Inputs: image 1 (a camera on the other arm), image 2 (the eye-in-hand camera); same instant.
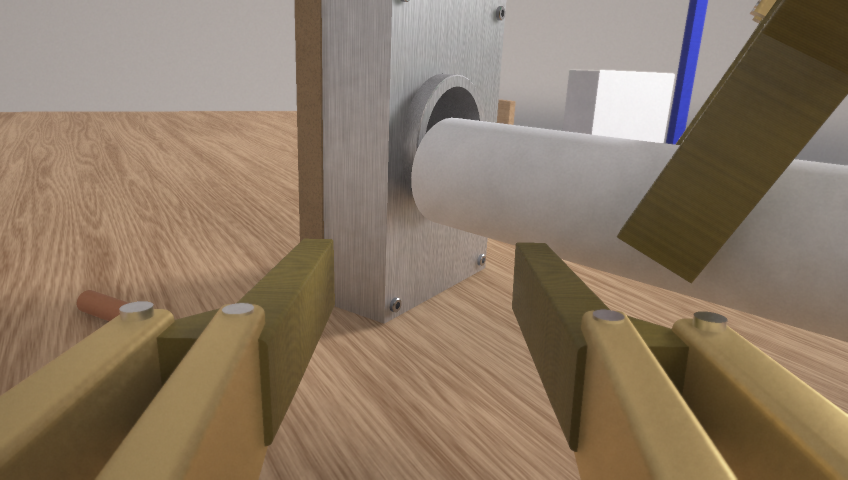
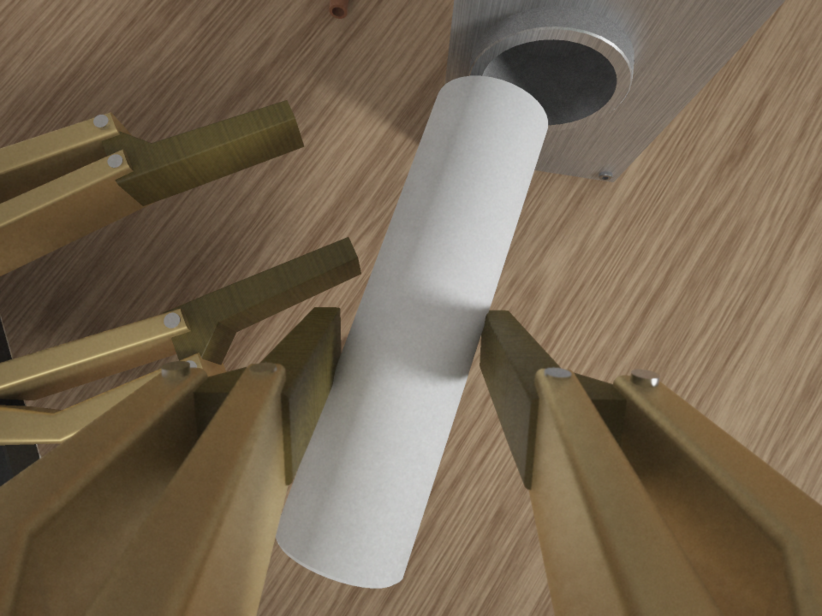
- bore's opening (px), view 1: (454, 142)
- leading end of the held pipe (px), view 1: (448, 171)
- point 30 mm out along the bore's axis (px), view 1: (532, 152)
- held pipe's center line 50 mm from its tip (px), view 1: (584, 199)
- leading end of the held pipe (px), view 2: (490, 116)
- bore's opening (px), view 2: (546, 87)
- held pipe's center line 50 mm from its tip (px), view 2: (439, 264)
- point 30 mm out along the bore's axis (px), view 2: (534, 181)
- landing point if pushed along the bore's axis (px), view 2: (493, 96)
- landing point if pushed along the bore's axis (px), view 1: (431, 168)

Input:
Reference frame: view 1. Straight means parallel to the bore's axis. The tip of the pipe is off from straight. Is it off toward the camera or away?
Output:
away

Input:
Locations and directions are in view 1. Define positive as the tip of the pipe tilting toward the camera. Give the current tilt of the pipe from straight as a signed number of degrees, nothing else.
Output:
-10

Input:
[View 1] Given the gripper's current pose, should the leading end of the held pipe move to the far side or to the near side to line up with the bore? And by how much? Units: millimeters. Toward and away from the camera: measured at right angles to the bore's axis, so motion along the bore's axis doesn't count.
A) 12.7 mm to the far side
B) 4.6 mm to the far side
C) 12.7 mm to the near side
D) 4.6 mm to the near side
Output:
A

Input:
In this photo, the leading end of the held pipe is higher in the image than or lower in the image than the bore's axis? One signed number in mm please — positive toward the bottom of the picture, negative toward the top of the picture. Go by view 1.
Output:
10.1

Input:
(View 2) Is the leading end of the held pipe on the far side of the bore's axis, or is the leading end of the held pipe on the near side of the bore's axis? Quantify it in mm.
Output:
far side, 5.8 mm

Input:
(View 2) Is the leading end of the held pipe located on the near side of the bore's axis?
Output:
no
